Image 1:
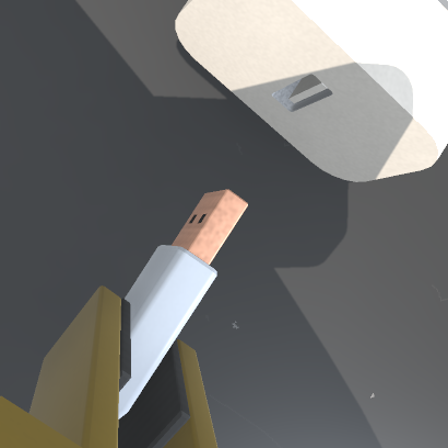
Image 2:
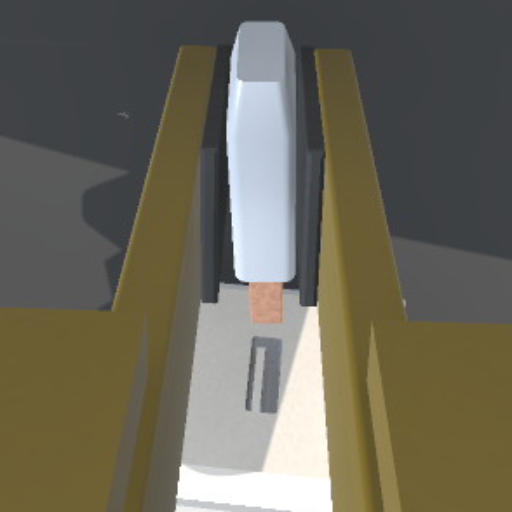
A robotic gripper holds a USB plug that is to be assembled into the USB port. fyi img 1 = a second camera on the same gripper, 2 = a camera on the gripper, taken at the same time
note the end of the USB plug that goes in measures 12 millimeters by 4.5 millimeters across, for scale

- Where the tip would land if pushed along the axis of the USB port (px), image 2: (264, 351)

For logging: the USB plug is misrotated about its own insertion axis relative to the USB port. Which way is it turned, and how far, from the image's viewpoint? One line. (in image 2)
counterclockwise 3.9 degrees
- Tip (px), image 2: (267, 289)
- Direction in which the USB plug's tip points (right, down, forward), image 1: [0.54, -0.84, -0.05]

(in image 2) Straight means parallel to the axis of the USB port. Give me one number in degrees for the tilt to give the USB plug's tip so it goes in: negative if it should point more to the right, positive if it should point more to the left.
+2.2°

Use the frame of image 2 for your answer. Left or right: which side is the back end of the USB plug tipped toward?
Left
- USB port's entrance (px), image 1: (300, 94)
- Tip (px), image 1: (226, 197)
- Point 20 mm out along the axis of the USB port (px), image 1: (237, 191)
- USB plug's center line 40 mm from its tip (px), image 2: (262, 83)
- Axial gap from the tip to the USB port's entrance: 20.5 mm
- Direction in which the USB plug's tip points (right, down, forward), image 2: [0.04, 0.76, 0.65]
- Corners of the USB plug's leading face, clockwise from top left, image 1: (205, 192), (227, 188), (249, 203), (224, 206)

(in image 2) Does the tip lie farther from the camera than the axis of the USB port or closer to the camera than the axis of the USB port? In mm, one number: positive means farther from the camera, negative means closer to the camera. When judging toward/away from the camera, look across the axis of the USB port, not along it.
3.7
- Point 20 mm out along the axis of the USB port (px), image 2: (266, 314)
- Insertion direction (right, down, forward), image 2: [0.01, 0.67, 0.74]
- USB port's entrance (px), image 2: (264, 373)

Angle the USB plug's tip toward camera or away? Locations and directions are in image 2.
away
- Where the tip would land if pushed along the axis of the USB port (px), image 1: (289, 100)
